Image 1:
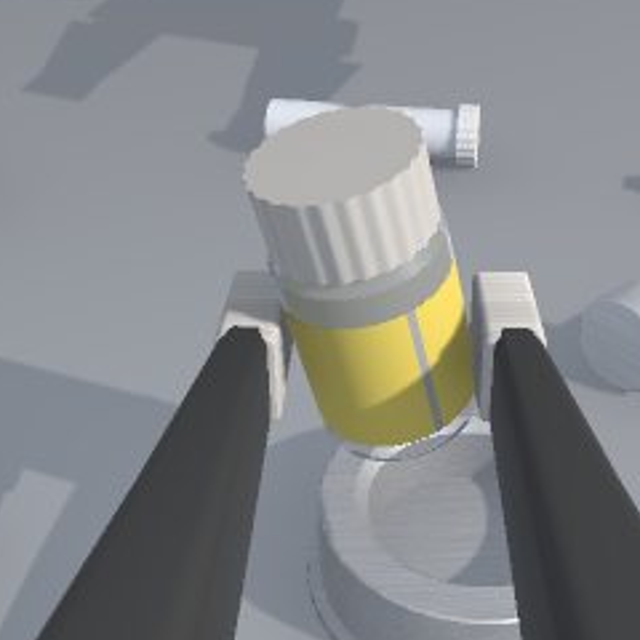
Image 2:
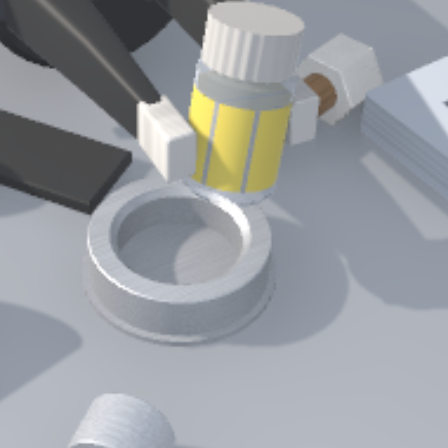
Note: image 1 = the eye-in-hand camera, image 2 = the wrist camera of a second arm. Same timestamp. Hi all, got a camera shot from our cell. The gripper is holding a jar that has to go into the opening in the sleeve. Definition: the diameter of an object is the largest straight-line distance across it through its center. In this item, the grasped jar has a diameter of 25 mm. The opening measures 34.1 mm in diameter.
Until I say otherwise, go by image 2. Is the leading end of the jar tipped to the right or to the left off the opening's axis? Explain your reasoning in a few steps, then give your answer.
Leading end at (225,187)
30 mm back along its center line: (245,81)
If it were straight, that would be at (231,95)
The difference has a component of 13.4 px to the right
At about 4.06 px/mm, that's 13.4 / 4.06 = 3.3 mm
Its back end leans asin(3.3 / 30) = 6° that way, so its leading end points to the left
Answer: left
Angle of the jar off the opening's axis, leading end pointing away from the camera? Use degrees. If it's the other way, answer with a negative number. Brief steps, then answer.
If it were straight, the jar would be seen about 48° from end-on
It's seen about 63° from end-on
Its back end leans 63 - 48 = 15° further from the camera, so its leading end points nearer to the camera
Answer: -15
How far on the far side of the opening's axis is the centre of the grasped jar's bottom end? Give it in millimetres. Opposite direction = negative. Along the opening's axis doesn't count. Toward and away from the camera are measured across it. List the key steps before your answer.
Image 2: leading end at (225,187), opening at (180,233)
Image 1: leading end at (403,404), opening at (473,491)
Let g be the gap along the axis, d the offset away from image 2's camera, and s the offset to the right in image 2
s ≈ 11.5 mm
In image 2 it looks 12.5 mm out along the axis: 0.72 g + 0.7 d - 0.02 s = 12.5
In image 1 it looks 11.8 mm out along the axis: 0.74 g - 0.63 d + 0.24 s = 11.8
Solving: g = 14.8 mm, d = 3.0 mm
Answer: +3.0
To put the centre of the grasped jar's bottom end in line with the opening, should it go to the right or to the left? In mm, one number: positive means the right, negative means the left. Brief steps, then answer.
Leading end at (225,187), opening at (180,233)
Gap along the axis ≈ 14.8 mm
Pushed straight in, it lands at (223,227)
Its miss has a component of 42.7 px to the right
Scale that way ≈ 3.71 px/mm
Offset = 42.7 / 3.71 = 11.5 mm
Answer: -11.5
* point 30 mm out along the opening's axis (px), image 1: (484,332)
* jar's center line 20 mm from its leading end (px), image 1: (376,309)
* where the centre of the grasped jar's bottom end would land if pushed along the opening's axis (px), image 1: (401,479)
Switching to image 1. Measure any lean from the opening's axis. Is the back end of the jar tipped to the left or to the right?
left
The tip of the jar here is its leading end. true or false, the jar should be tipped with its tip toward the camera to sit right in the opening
true
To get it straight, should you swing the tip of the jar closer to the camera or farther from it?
closer
